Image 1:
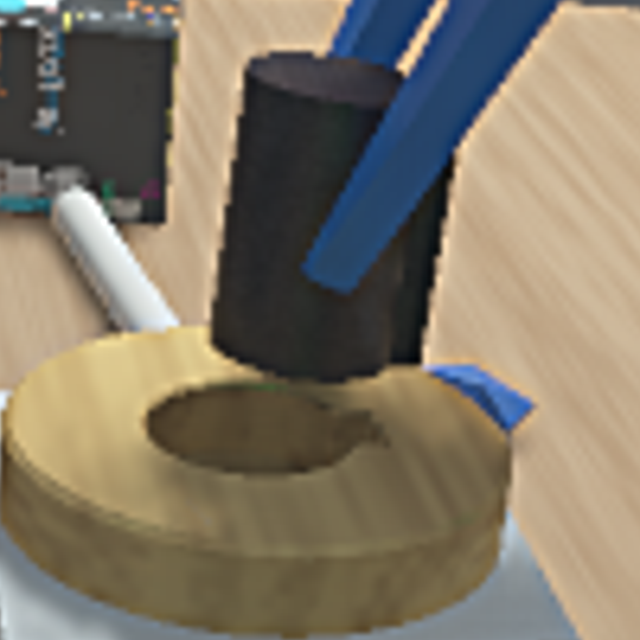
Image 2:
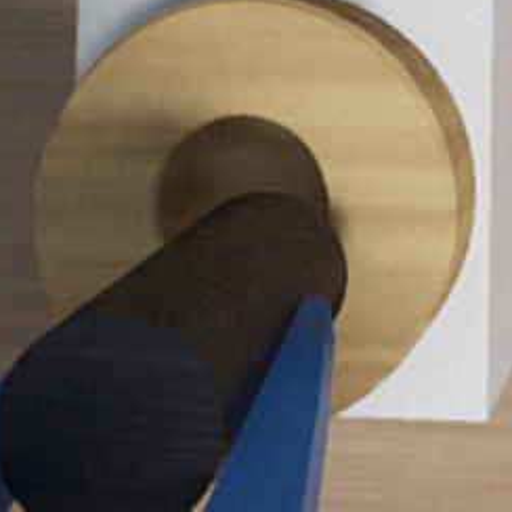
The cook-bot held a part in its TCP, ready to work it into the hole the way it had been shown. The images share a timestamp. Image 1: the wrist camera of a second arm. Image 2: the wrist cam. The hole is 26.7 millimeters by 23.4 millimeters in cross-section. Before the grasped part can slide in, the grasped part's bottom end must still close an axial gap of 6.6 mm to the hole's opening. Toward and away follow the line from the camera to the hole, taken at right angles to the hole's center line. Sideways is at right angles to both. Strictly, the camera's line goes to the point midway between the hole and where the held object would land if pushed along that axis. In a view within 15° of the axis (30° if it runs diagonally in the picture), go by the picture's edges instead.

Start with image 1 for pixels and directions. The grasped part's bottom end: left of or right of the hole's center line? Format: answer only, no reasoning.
right
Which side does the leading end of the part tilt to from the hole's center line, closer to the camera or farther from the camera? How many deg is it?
4° closer
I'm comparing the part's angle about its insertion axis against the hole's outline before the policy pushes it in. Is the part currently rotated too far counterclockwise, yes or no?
No.
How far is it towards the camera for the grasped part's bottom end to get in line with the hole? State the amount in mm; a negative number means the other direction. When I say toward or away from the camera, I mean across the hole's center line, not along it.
+8
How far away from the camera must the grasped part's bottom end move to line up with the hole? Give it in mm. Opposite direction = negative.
-8
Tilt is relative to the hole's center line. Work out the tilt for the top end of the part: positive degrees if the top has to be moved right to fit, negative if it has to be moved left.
-3°
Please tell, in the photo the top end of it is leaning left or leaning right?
right
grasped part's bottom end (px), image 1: (298, 348)
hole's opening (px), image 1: (248, 427)
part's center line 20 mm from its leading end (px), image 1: (324, 180)
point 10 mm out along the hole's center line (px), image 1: (256, 345)
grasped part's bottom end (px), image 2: (264, 275)
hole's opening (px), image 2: (239, 205)
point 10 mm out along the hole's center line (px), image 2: (195, 230)
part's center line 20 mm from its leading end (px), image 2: (177, 362)
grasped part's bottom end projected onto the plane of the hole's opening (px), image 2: (289, 256)
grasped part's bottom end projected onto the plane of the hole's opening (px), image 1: (292, 400)
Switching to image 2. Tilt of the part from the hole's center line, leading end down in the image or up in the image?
up
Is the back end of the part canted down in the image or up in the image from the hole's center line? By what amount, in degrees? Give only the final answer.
5° down
